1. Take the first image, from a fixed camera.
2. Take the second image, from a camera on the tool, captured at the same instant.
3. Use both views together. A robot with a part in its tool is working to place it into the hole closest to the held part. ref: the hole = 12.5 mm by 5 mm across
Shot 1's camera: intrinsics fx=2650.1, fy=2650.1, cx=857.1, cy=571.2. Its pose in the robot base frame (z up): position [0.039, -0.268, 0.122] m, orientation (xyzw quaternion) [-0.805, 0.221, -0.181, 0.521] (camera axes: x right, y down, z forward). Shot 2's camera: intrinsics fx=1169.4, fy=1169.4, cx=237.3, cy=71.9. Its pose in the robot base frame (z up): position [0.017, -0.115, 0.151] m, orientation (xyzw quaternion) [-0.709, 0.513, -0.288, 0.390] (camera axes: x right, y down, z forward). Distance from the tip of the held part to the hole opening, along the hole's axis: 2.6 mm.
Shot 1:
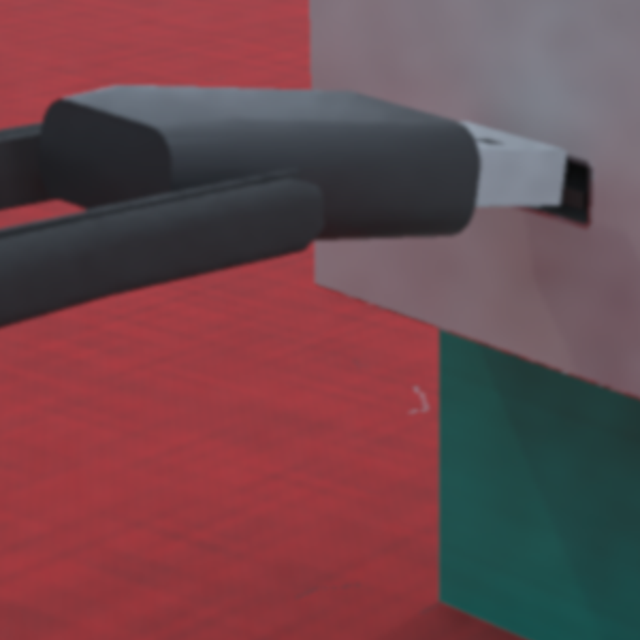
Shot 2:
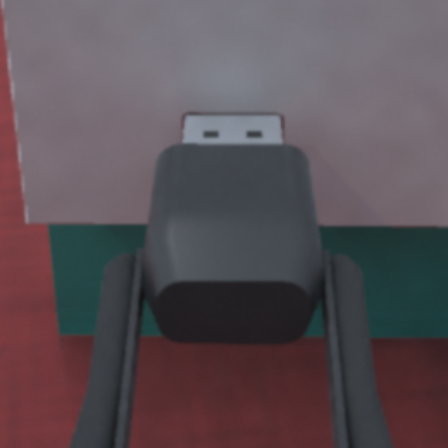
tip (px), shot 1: [512, 162]
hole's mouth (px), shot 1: [535, 179]
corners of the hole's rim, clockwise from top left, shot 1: [482, 134], [590, 165], [589, 226], [482, 193]
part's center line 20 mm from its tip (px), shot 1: [323, 162]
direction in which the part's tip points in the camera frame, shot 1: [0.61, -0.12, 0.79]
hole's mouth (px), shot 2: [232, 131]
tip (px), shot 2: [232, 130]
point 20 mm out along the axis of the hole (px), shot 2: [232, 230]
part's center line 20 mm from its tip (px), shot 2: [232, 209]
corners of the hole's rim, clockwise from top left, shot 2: [184, 114], [281, 115], [280, 147], [184, 146]
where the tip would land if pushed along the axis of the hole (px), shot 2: [232, 119]
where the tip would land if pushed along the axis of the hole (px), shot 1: [535, 157]
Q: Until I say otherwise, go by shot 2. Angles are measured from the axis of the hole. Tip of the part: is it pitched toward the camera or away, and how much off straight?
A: Away, 9°
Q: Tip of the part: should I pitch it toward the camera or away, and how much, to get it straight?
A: Toward, 9°
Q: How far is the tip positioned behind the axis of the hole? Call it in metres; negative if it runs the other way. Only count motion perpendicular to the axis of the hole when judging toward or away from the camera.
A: -0.0019
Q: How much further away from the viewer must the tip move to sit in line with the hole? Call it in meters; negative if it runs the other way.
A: 0.0019
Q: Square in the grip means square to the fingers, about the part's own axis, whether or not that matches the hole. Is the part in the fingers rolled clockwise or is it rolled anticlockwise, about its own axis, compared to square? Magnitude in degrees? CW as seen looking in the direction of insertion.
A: 0 degrees
